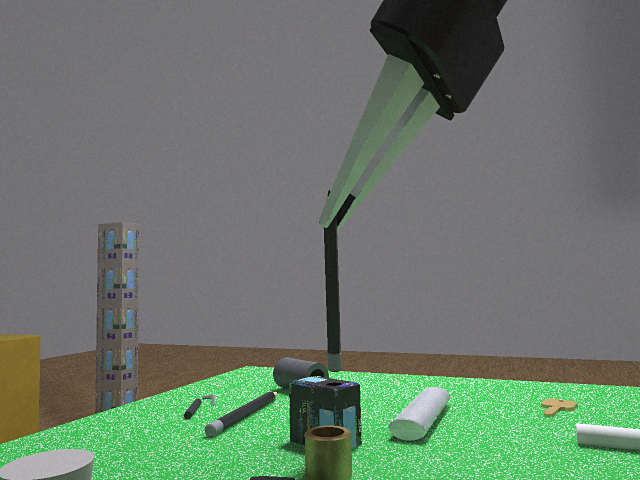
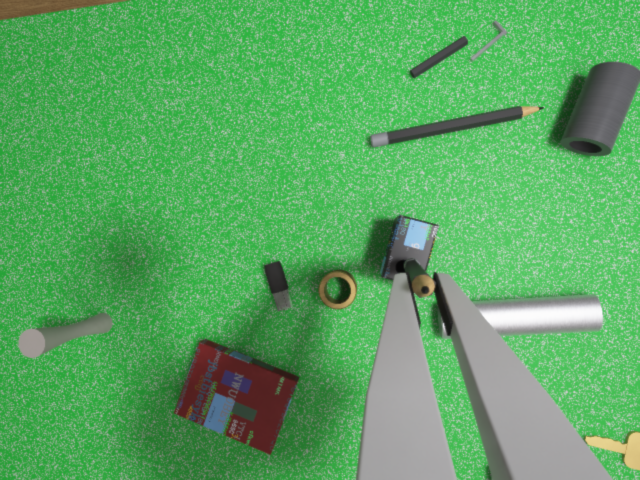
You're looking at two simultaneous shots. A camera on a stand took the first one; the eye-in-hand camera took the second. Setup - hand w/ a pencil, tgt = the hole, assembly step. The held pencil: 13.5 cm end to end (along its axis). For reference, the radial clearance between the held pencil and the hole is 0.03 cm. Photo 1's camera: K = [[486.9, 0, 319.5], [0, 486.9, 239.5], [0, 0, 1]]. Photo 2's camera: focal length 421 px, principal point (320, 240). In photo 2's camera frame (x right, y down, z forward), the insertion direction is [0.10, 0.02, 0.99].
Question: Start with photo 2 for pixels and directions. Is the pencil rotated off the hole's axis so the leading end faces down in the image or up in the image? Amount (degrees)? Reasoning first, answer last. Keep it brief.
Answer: Leading end at (411, 265)
50 mm back along its center line: (415, 271)
If it were straight, that would be at (421, 269)
The difference has a component of 2.6 px down in the image
At about 1.78 px/mm, that's 2.6 / 1.78 = 1.5 mm
Its rear end leans asin(1.5 / 50) = 2° that way, so its leading end points up in the image
Final answer: 2° up

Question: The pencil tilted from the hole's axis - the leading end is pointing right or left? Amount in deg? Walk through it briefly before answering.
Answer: Leading end at (411, 265)
50 mm back along its center line: (415, 271)
If it were straight, that would be at (421, 269)
The difference has a component of 6.7 px left
At about 1.81 px/mm, that's 6.7 / 1.81 = 3.7 mm
Its rear end leans asin(3.7 / 50) = 4° that way, so its leading end points right
Final answer: 4° right

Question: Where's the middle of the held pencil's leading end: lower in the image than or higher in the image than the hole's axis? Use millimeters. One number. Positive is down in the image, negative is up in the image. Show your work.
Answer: Leading end at (411, 265), hole at (403, 267)
Gap along the axis ≈ 9.0 mm
Pushed straight in, it lands at (410, 265)
Its miss has a component of 2.4 px up in the image
Scale that way ≈ 1.42 px/mm
Offset = 2.4 / 1.42 = 1.7 mm
Final answer: -1.7
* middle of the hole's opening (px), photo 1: (334, 384)
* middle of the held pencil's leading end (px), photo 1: (334, 370)
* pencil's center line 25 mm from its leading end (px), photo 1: (333, 337)
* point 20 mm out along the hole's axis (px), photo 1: (333, 356)
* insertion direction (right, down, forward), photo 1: [0.02, 1.00, -0.09]
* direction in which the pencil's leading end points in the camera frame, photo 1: [0.03, 1.00, -0.01]
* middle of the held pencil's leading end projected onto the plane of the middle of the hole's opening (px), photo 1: (335, 382)

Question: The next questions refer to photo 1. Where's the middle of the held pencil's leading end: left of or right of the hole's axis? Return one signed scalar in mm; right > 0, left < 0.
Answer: 0.6
